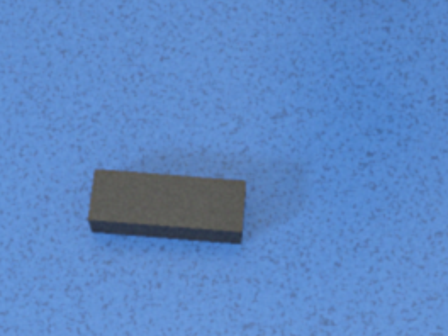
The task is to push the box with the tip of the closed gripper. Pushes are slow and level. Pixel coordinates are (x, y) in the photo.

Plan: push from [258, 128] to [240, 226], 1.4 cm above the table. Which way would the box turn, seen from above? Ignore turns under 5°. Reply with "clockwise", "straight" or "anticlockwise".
clockwise

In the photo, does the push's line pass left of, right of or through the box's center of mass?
Right of it

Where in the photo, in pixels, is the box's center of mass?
[168, 206]
